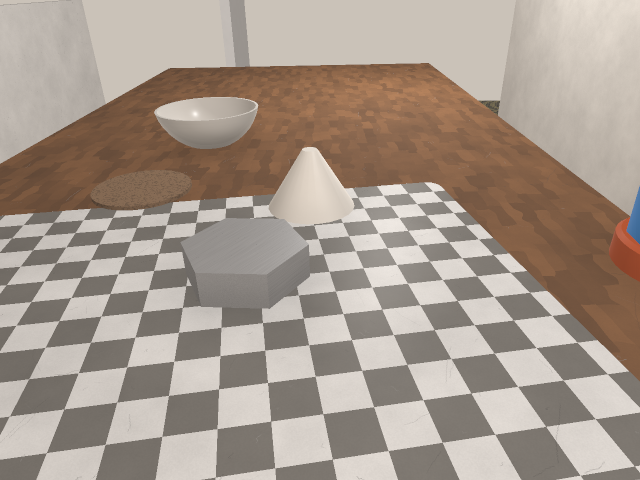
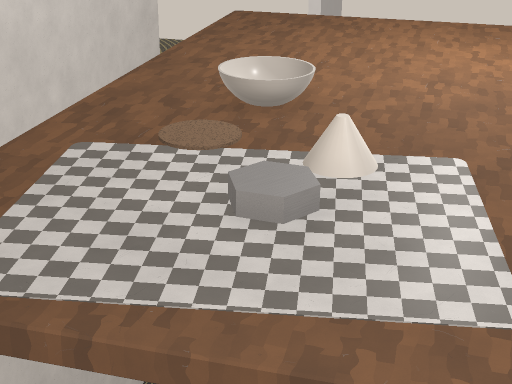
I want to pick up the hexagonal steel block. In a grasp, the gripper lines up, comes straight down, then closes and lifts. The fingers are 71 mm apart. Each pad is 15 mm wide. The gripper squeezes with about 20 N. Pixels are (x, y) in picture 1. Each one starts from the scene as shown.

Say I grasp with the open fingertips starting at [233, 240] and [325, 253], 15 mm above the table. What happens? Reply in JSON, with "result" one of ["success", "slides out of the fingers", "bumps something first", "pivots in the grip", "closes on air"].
{"result": "bumps something first"}

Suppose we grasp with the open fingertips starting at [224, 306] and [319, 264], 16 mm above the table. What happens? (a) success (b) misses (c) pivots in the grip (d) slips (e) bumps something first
d

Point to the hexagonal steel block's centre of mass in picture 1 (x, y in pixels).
[245, 259]
